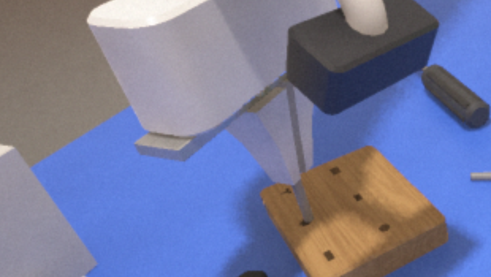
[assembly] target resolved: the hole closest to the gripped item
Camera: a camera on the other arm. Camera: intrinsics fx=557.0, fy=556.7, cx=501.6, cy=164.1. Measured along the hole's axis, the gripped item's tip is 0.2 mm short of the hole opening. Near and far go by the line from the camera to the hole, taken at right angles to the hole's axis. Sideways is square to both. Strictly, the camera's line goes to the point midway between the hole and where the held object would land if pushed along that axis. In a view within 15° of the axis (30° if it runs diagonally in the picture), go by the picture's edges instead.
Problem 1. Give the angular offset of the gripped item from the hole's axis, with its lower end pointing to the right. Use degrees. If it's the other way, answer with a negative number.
0

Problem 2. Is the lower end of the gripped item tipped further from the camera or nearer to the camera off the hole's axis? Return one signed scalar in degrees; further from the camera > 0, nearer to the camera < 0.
0

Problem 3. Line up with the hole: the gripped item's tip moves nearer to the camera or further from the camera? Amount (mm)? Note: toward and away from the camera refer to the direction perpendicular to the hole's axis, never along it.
0.7 mm nearer

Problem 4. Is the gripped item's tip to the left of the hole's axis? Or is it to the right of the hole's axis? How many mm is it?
2.3 mm right

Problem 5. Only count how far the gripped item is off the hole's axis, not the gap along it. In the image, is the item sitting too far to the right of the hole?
Yes

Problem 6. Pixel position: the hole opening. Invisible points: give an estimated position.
(305, 221)

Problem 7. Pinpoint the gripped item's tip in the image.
(309, 219)

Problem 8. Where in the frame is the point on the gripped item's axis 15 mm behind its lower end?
(301, 198)

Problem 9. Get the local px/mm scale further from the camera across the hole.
1.1

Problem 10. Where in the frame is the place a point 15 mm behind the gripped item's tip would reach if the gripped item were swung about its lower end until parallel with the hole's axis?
(301, 198)

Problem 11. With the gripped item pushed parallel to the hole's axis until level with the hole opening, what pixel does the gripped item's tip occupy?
(309, 219)

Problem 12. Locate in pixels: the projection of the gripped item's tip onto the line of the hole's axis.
(305, 221)
